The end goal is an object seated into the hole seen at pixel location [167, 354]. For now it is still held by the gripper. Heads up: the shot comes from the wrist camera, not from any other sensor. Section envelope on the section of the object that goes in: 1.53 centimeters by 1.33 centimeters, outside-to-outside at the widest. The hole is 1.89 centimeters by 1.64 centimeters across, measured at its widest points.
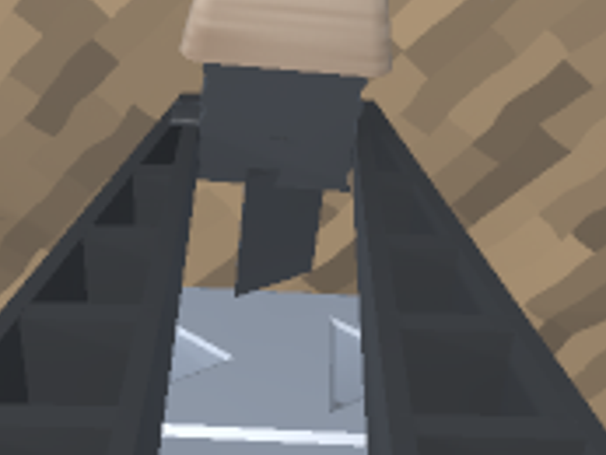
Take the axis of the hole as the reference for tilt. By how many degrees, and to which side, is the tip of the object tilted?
4° to the left
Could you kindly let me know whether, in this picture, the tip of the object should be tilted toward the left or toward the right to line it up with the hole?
The tip should be tilted toward the right.
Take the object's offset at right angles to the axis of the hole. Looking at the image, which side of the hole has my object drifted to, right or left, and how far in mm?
Right, 17.1 mm
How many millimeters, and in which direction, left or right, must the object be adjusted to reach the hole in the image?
17.1 mm, left
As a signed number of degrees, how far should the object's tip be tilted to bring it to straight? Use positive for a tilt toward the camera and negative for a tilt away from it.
-3°
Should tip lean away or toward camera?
away
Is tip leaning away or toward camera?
toward
